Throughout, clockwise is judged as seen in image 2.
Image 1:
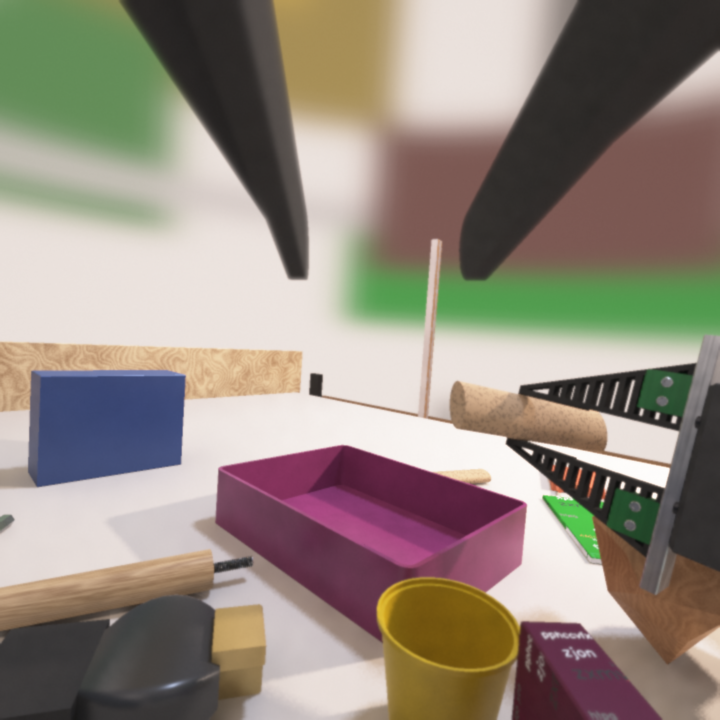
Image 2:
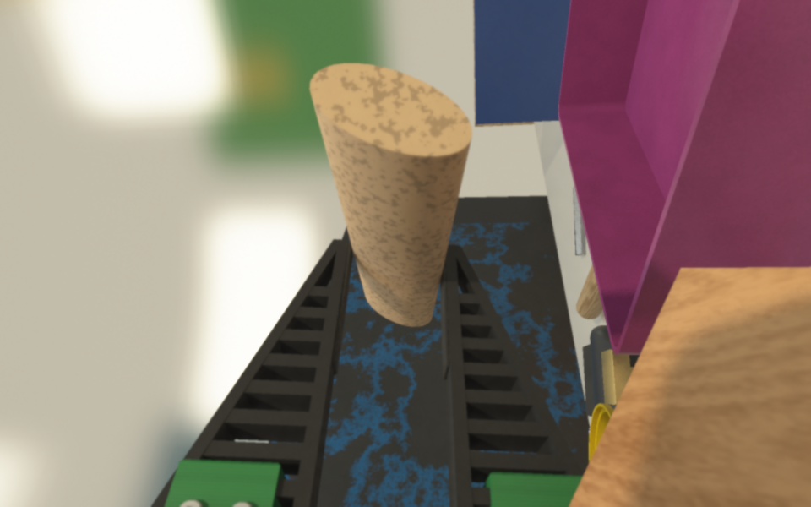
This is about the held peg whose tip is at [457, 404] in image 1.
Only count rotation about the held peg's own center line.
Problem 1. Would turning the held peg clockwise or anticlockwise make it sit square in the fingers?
anticlockwise
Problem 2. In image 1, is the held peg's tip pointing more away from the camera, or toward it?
toward
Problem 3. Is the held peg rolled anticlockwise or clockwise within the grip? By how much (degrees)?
25° clockwise
